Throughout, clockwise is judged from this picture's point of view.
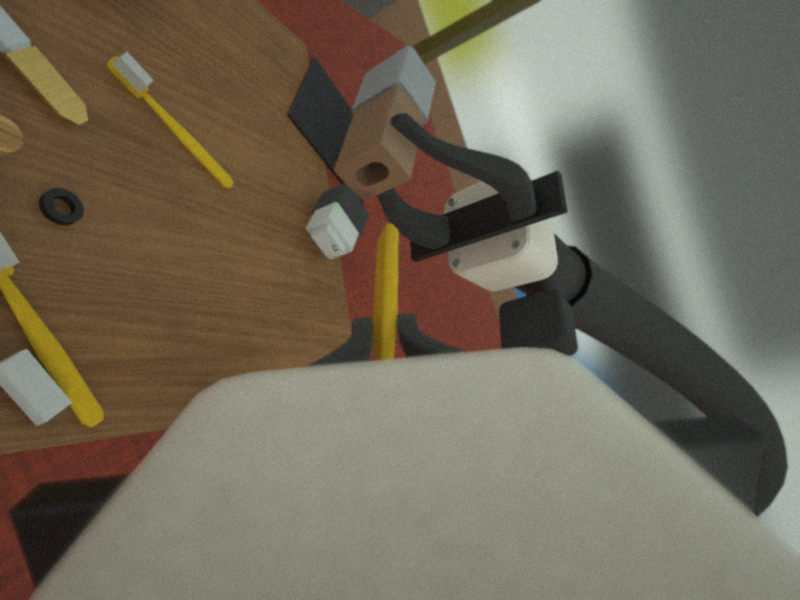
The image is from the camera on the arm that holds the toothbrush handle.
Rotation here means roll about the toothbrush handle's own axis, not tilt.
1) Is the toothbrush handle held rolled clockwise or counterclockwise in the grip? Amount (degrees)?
Clockwise, 27°
